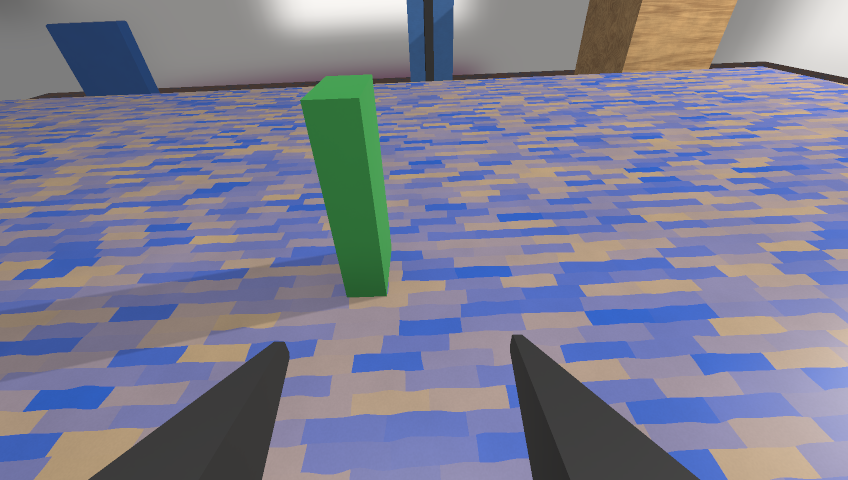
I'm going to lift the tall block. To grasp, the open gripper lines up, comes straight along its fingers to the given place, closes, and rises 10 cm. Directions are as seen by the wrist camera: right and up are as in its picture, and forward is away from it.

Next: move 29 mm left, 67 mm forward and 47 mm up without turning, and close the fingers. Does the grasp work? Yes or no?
Yes
